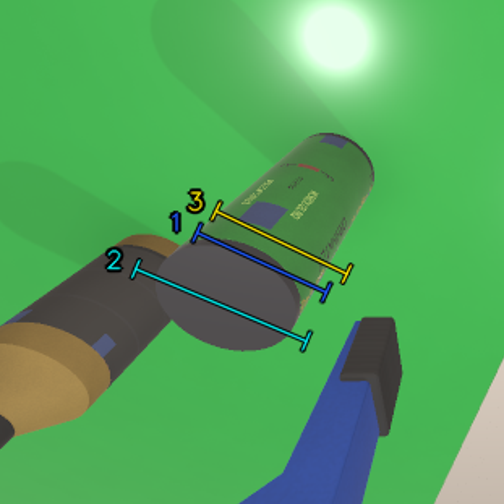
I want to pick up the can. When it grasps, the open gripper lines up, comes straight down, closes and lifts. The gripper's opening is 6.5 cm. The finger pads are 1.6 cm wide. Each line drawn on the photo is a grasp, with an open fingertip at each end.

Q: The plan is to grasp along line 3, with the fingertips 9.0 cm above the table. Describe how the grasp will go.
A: It's held firmly, and lifts cleanly.
